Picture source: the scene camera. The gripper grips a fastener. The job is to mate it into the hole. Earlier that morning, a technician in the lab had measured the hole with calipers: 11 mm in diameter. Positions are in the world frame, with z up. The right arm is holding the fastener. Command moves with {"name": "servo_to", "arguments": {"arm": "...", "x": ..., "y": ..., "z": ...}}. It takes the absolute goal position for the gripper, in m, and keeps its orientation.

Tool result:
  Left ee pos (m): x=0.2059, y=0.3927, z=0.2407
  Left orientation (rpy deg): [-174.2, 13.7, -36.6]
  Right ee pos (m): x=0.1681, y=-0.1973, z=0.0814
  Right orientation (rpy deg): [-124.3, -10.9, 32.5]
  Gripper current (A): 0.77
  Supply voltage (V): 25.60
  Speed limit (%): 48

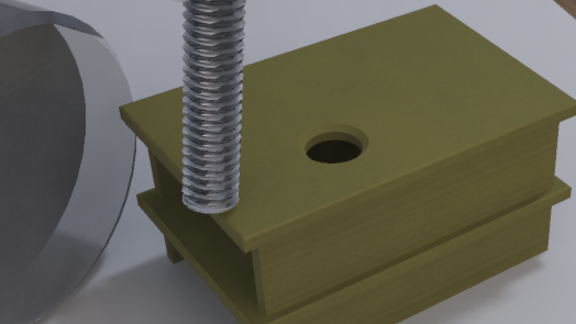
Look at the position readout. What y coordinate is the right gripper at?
-0.1973 m
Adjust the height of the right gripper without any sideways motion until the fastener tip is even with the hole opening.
{"name": "servo_to", "arguments": {"arm": "right", "x": 0.1681, "y": -0.1973, "z": 0.0804}}
